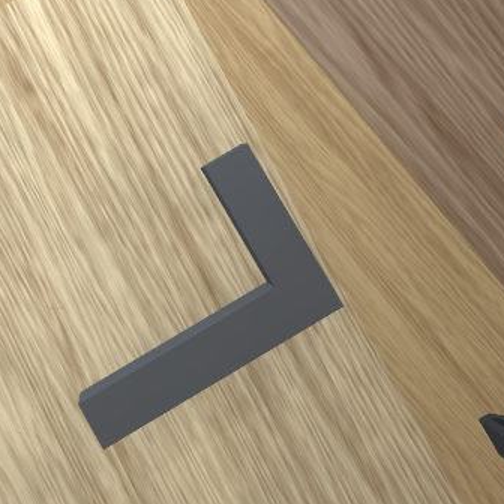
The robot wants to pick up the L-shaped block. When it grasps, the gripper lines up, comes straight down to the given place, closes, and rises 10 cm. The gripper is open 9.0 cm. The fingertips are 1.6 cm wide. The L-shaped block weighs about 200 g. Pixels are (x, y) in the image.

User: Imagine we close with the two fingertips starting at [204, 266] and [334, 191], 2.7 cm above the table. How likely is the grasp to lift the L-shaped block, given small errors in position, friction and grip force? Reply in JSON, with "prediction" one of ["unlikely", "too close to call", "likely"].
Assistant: {"prediction": "likely"}
